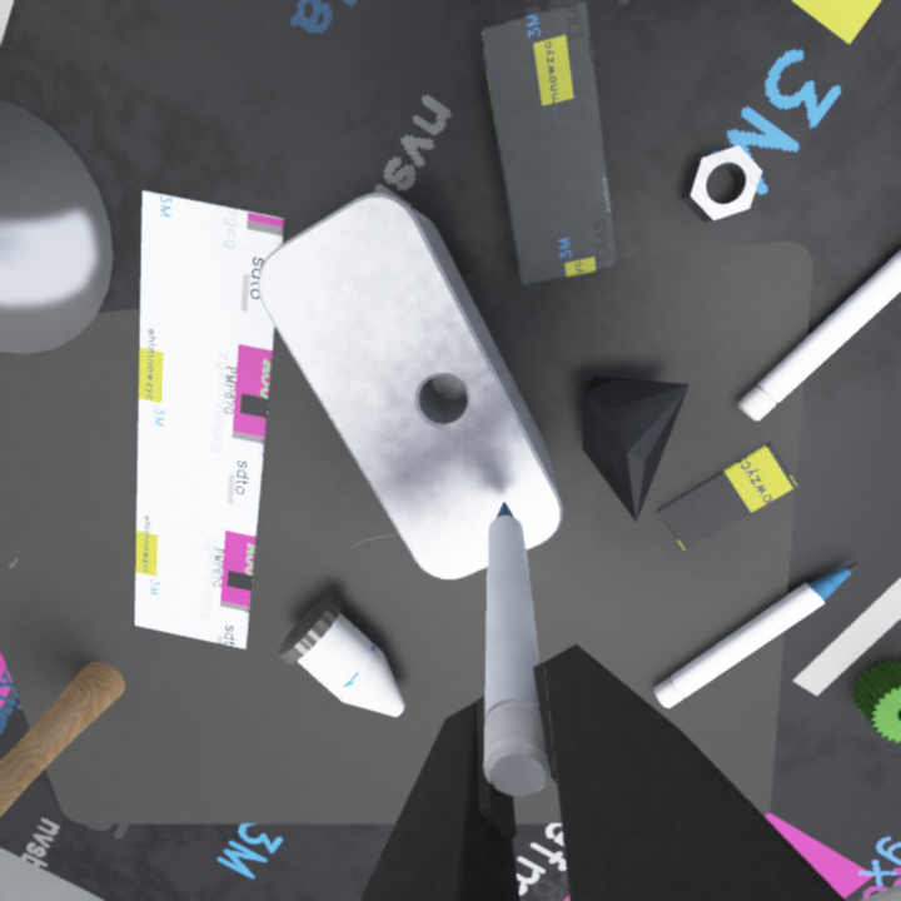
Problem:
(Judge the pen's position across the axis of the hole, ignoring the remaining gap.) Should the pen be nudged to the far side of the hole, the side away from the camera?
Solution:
No
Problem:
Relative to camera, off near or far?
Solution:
Far
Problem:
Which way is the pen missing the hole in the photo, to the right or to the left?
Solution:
It's missing it to the right.
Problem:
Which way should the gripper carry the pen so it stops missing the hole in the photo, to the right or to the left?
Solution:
It should carry it to the left.
